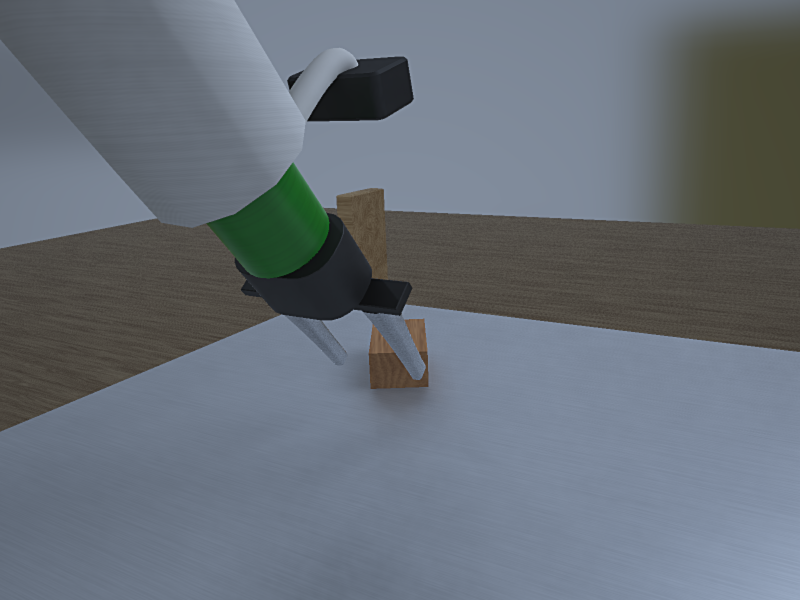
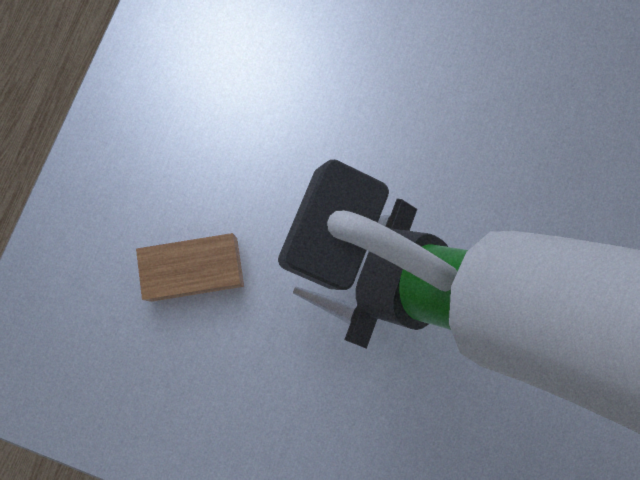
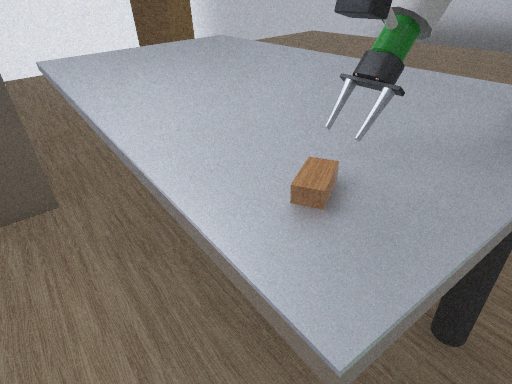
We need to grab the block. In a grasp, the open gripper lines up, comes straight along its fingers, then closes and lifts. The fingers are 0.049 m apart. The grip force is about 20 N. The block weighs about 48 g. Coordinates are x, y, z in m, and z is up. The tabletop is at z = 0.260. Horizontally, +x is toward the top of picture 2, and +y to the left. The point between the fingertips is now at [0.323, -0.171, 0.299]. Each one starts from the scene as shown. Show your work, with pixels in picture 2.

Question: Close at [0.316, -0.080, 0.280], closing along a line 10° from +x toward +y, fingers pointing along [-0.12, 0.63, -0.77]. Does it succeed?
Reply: Open fingertips: [190, 238] and [200, 299]
Their height above the table: 0.020 m
Way in: clear.
The fingers overlap it by 0.012 m from their tips.
Width at the pads: 0.039 m
Once gripped, the pads press on it head-on.
Weight: about 48 g
Center of mass: [191, 267]
The pads can hold that.
Answer: Yes.

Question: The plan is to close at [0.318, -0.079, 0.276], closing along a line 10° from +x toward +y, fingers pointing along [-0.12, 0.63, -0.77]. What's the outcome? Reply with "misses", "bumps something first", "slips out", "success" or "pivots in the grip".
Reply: Open fingertips: [189, 236] and [198, 297]
Their height above the table: 0.016 m
Way in: clear.
The fingers overlap it by 0.017 m from their tips.
Width at the pads: 0.039 m
Once gripped, the pads press on it head-on.
Weight: about 48 g
Center of mass: [191, 267]
The pads can hold that.
Answer: success

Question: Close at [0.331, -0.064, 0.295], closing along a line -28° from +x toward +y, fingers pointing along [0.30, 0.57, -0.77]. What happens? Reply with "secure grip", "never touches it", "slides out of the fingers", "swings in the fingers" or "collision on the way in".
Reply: Open fingertips: [154, 275] and [186, 218]
Their height above the table: 0.035 m
Way in: clear.
Between the pads: nothing. They close 0.008 m short of it.
Answer: never touches it

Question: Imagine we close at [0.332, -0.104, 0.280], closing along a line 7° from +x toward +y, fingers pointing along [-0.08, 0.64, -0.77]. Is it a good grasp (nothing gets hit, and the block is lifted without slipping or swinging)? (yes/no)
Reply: Open fingertips: [222, 217] and [228, 279]
Their height above the table: 0.020 m
Way in: a finger hits the block at [239, 282].
Answer: no

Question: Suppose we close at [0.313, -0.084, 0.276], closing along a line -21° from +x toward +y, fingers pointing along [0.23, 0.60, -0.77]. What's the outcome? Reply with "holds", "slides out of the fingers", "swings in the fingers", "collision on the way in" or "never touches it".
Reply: Open fingertips: [189, 302] and [213, 244]
Their height above the table: 0.016 m
Way in: a finger hits the block at [227, 246].
Answer: collision on the way in

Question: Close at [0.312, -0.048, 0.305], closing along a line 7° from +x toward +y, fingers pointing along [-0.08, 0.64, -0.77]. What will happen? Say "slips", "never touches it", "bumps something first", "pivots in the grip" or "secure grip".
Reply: Open fingertips: [142, 238] and [147, 303]
Their height above the table: 0.045 m
Way in: clear.
Between the pads: nothing. They close 0.020 m short of it.
Answer: never touches it
